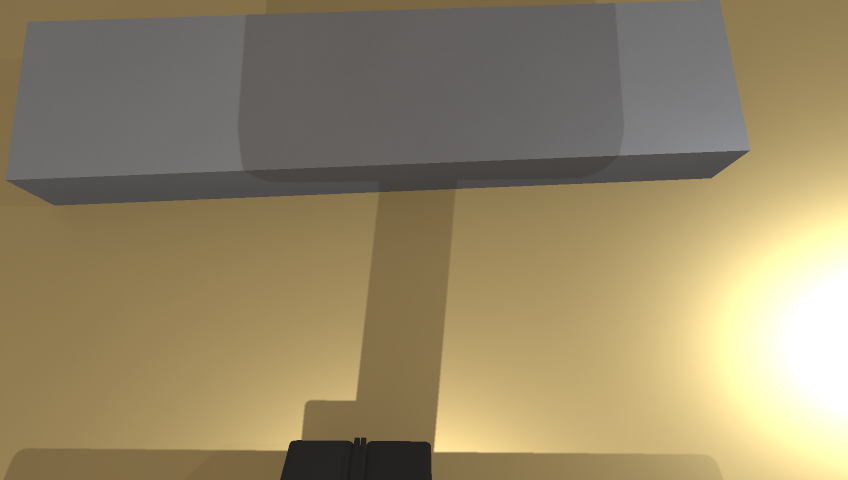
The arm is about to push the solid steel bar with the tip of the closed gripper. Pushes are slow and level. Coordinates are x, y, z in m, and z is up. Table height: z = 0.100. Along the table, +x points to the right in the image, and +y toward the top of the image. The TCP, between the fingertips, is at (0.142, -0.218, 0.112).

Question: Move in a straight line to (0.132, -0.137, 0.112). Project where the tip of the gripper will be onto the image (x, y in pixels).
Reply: (330, 84)

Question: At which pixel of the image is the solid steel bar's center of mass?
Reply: (384, 103)

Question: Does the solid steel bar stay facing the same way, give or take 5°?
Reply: No
